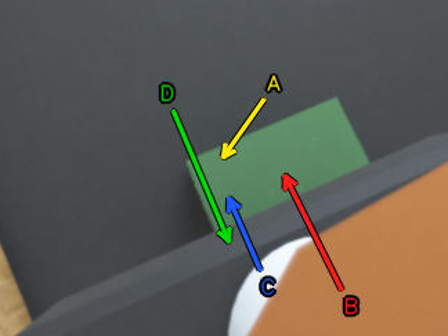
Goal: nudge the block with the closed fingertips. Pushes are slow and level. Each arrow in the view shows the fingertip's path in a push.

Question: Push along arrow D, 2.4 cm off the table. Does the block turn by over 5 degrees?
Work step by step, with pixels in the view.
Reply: The push goes from (173, 111) to (228, 240).
In the view, it goes mostly down.
The center of mass is at (272, 171).
The push's line passes left of the center of mass.
Pushing down, left of the center of mass, turns it counterclockwise.
Answer: Yes
